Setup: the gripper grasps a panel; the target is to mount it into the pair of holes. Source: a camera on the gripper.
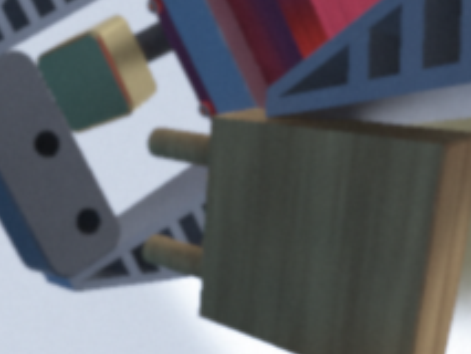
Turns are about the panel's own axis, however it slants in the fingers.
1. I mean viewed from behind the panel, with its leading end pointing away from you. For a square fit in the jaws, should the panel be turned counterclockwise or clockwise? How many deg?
14.2° clockwise

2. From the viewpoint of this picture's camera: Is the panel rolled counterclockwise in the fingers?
Yes
